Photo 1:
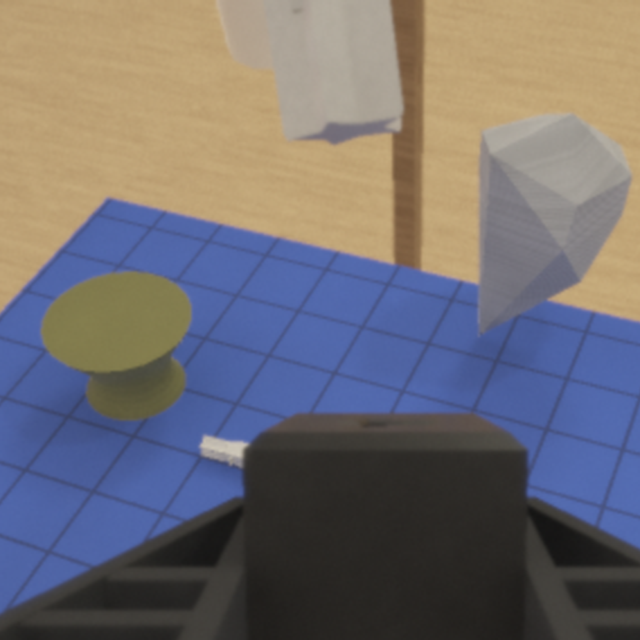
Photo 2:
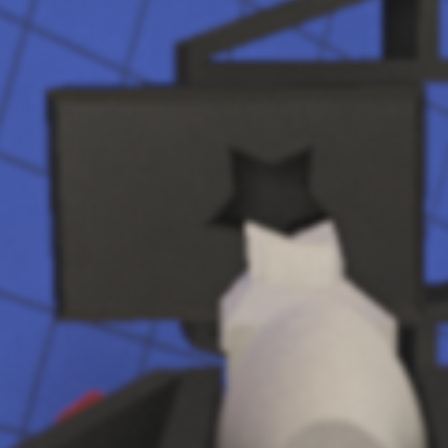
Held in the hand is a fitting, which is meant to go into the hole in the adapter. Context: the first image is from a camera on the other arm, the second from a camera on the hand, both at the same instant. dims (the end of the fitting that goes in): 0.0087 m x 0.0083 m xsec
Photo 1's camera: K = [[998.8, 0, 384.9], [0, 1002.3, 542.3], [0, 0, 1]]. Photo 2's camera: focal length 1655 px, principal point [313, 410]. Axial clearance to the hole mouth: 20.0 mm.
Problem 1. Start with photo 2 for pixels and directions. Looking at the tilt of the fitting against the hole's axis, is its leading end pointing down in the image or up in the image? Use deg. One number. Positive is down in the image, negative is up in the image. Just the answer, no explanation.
-7.8
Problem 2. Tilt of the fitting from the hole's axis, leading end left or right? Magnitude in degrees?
1.9 degrees left
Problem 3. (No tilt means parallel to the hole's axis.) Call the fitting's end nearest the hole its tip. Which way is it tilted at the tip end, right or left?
left
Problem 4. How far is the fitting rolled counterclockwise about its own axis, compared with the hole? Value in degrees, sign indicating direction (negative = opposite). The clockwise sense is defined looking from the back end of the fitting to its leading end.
+0.1
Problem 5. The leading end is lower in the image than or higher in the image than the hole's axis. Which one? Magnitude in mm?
3 mm lower
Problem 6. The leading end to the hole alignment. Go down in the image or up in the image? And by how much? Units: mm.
3 mm up
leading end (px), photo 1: [350, 131]
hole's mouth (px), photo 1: [388, 422]
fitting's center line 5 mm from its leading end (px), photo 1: [339, 54]
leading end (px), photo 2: [288, 275]
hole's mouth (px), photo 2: [271, 203]
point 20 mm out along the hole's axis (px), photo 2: [270, 234]
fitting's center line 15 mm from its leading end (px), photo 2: [300, 349]
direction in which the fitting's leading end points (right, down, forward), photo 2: [-0.06, -0.35, 0.93]
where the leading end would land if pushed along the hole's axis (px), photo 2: [286, 238]
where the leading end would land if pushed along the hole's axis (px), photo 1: [351, 423]
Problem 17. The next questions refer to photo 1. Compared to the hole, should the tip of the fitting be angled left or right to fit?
Left.
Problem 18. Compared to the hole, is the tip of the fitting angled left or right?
Right.
